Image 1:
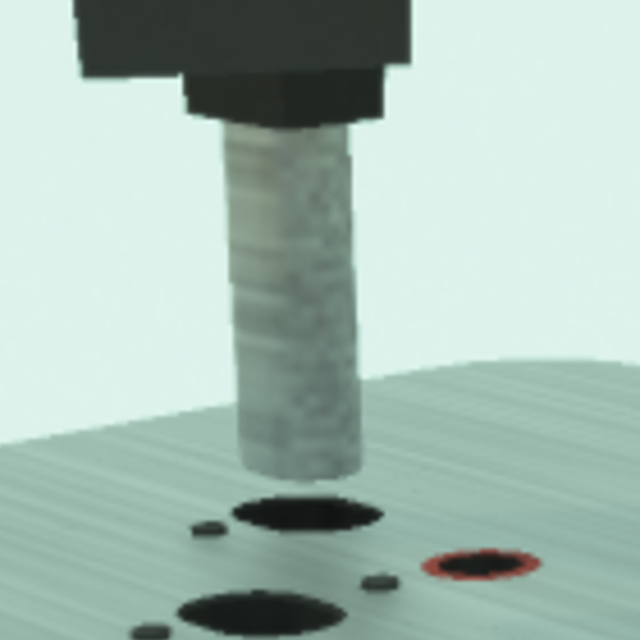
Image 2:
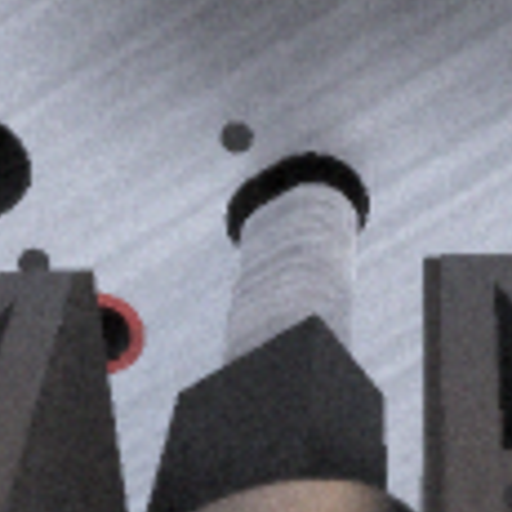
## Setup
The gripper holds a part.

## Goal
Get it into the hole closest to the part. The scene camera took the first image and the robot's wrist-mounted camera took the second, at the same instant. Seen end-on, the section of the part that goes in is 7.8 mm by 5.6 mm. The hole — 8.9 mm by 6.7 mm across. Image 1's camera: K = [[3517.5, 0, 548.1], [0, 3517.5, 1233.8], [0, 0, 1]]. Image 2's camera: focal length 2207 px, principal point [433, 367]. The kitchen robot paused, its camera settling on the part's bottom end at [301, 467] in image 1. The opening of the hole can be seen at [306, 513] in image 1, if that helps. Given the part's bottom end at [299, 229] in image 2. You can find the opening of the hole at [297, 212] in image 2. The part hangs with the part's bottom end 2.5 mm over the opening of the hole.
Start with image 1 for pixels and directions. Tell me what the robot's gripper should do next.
It's lined up and straight, so slide it straight in.

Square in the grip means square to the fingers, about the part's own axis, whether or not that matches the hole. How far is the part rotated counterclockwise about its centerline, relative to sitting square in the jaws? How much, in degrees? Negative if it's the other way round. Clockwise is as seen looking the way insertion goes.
+31
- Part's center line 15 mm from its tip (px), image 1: [288, 188]
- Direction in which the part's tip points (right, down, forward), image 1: [0.02, 0.91, 0.42]
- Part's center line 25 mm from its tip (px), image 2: [273, 459]
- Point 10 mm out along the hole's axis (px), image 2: [288, 292]
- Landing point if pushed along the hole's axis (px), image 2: [301, 210]
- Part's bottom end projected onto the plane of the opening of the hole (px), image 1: [304, 512]

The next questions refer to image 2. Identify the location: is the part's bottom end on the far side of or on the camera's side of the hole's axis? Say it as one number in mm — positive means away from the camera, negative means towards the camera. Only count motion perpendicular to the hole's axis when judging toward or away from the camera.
-0.2
